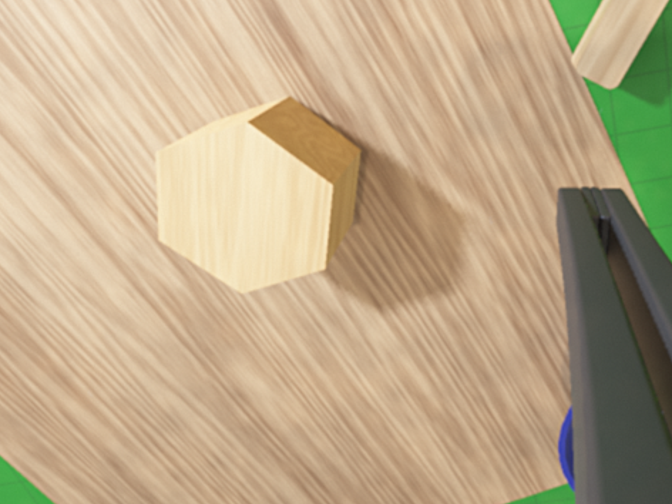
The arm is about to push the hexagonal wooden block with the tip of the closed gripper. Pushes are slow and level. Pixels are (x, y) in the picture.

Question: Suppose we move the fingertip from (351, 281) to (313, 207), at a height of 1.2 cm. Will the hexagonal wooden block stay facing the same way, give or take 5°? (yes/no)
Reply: no
